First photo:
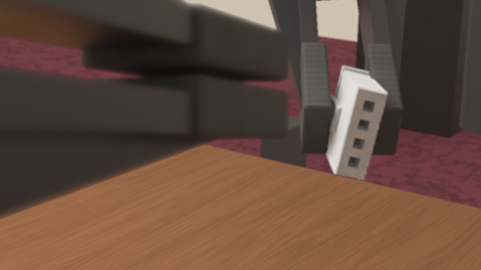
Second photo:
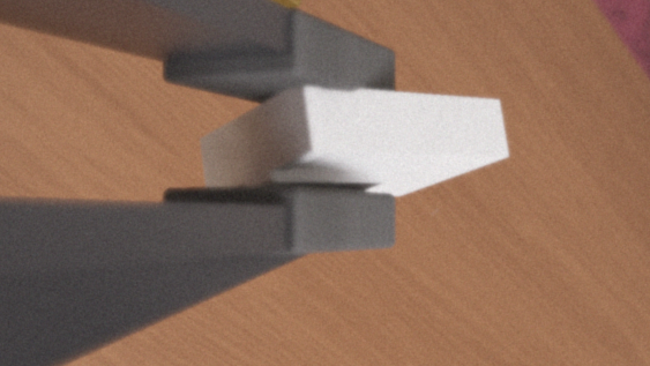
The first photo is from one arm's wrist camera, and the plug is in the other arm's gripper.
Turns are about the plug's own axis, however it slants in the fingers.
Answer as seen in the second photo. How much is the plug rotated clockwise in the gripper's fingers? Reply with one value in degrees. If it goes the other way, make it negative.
-12.0

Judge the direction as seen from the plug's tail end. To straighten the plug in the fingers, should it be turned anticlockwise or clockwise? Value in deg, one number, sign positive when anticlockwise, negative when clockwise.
-12.0

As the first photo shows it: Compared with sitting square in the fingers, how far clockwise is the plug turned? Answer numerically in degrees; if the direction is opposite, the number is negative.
12.0

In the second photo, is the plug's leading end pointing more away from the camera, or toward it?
Away
